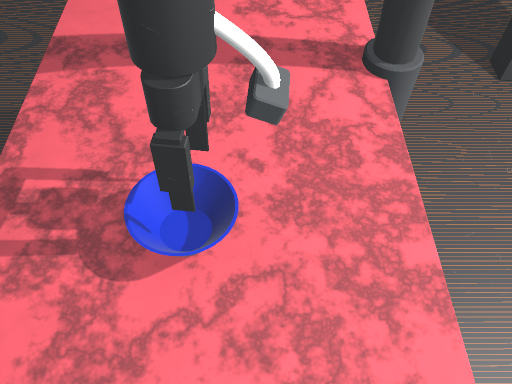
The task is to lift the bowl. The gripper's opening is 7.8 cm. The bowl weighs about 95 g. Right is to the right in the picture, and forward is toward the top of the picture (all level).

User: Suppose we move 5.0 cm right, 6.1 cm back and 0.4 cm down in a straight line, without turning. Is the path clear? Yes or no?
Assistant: Yes
